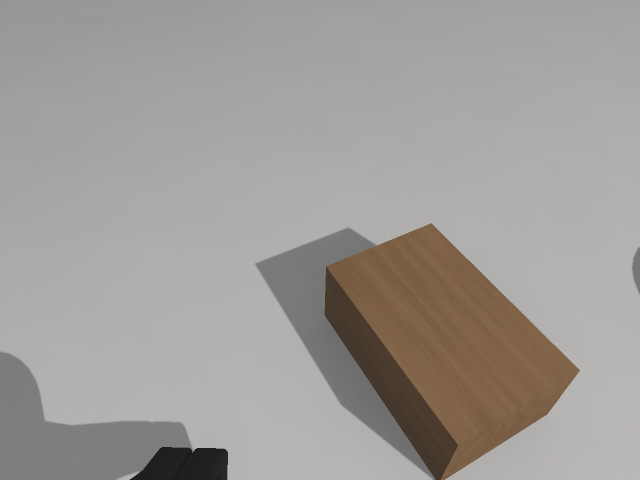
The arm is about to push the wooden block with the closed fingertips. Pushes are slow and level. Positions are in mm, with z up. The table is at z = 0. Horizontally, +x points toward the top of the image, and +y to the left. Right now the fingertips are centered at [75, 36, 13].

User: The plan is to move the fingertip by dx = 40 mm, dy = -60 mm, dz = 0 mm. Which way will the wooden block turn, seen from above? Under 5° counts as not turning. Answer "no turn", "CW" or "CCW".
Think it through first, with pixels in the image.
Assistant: The push goes from [193, 465] to [402, 339].
In the image, it goes mostly right.
The center of mass is at [434, 339].
The push's line passes above the center of mass.
Pushing right, above the center of mass, turns it clockwise.
Answer: CW

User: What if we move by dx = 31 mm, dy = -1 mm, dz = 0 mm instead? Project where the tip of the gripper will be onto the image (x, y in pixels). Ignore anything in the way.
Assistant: [214, 363]
